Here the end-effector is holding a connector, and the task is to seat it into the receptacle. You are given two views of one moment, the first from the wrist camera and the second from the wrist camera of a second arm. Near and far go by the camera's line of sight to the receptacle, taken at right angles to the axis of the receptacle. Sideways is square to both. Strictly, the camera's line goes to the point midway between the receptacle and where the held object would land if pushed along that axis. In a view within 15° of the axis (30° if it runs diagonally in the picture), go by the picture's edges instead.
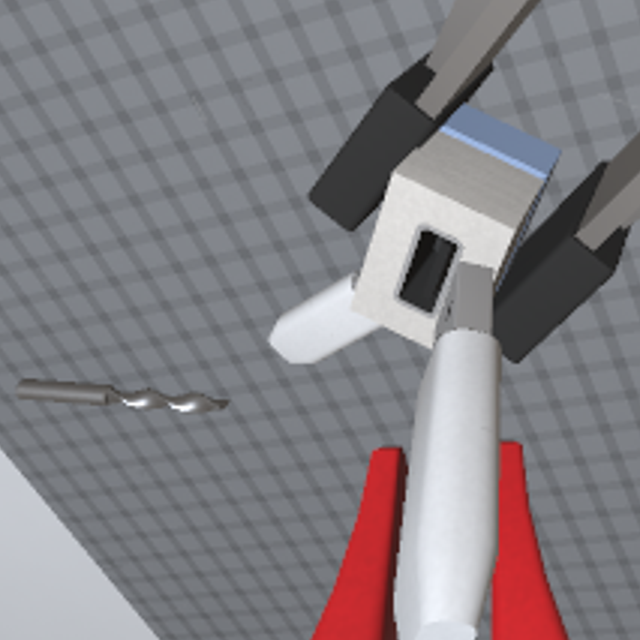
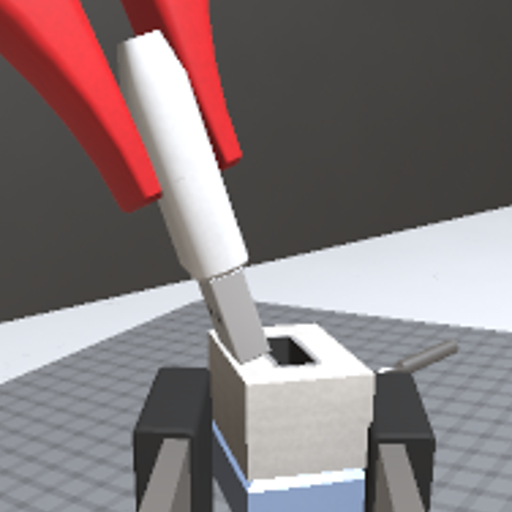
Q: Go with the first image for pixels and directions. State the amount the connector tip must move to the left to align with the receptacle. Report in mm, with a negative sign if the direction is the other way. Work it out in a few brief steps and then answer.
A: Tip at [463, 297], receptacle at [427, 272]
Gap along the axis ≈ 0.9 mm
Pushed straight in, it lands at [466, 292]
Its miss has a component of 43.8 px to the right
Scale that way ≈ 7.8 px/mm
Offset = 43.8 / 7.8 = 5.6 mm
So: 5.6
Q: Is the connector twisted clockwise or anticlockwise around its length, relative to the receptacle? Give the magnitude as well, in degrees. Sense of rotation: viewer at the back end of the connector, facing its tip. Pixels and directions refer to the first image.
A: 1 degree anticlockwise
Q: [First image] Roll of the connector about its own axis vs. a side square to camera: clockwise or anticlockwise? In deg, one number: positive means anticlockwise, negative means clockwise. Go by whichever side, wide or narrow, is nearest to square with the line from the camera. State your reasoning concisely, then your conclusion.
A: Across its tip, its midline runs from [446, 293] to [480, 300]
Square to the camera, that would run from [446, 296] to [481, 297]
So it's rolled about 13° clockwise
So: -13
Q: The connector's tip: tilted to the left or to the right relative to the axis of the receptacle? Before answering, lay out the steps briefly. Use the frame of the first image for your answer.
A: Tip at [463, 297]
30 mm back along its center line: [448, 512]
If it were straight, that would be at [353, 478]
The difference has a component of 99.4 px to the right
At about 10.26 px/mm, that's 99.4 / 10.26 = 9.7 mm
Its back end leans asin(9.7 / 30) = 19° that way, so its tip points to the left
So: Left
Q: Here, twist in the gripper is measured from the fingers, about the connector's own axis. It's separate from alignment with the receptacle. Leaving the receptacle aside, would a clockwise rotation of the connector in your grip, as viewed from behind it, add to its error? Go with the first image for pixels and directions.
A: Yes
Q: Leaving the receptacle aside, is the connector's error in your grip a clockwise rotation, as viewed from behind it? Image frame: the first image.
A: Yes
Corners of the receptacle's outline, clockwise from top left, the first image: [422, 227], [459, 244], [431, 314], [397, 298]
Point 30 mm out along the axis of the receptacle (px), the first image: [306, 444]
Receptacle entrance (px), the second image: [285, 350]
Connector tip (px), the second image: [244, 346]
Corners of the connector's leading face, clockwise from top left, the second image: [218, 341], [248, 329], [271, 352], [239, 366]
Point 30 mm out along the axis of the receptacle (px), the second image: [288, 127]
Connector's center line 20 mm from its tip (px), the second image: [194, 207]
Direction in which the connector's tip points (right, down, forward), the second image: [0.30, 0.92, 0.26]
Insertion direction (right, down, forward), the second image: [-0.02, 0.98, 0.18]
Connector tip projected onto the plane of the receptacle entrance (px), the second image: [244, 353]
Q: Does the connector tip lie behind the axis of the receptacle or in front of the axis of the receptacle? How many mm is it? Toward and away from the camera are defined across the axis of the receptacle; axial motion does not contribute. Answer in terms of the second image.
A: 1.2 mm in front
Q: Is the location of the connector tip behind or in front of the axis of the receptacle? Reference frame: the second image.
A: In front
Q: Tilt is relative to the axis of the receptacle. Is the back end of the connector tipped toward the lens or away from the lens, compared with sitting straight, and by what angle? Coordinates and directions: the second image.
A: Toward the lens, 4°
